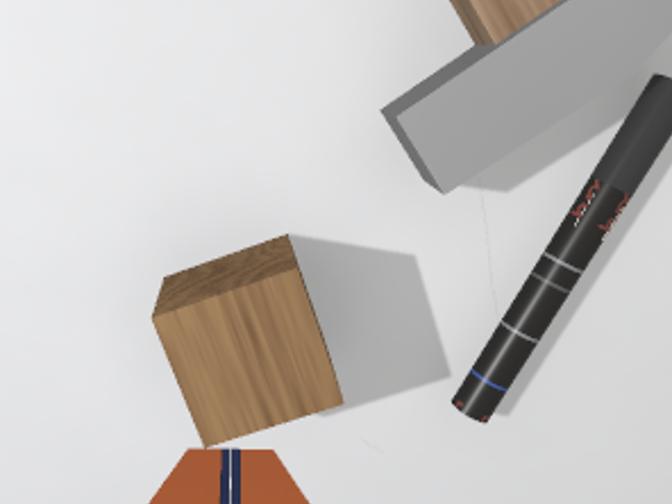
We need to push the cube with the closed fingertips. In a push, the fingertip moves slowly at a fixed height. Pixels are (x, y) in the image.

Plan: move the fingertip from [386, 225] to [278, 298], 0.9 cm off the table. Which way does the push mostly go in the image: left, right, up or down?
left

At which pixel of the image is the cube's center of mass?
[247, 336]

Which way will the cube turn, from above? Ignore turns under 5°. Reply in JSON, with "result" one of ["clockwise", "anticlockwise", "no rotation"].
{"result": "no rotation"}
